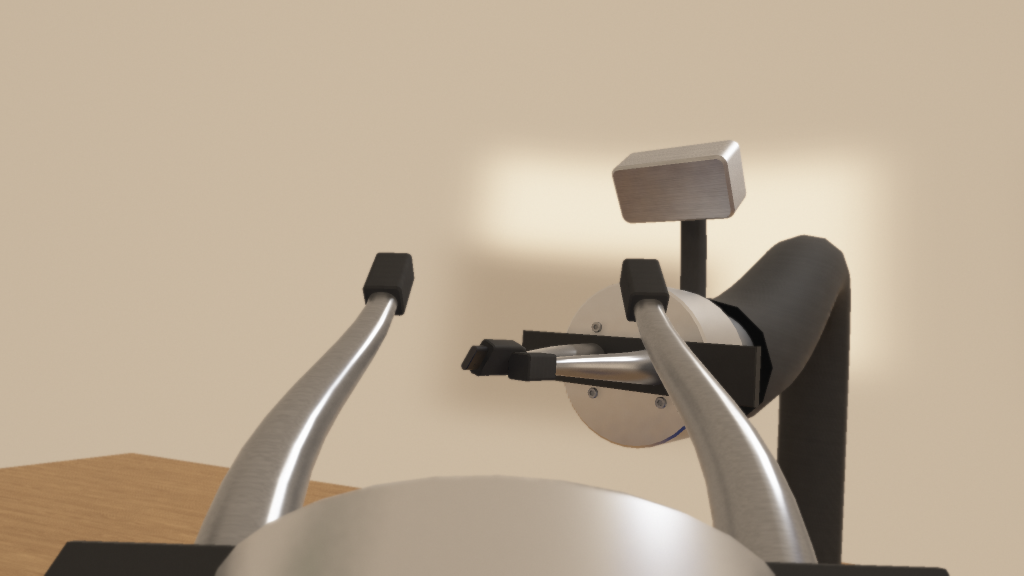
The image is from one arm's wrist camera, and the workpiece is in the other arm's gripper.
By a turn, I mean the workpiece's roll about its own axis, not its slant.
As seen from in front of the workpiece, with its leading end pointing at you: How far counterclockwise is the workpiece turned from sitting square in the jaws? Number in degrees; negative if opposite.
-29
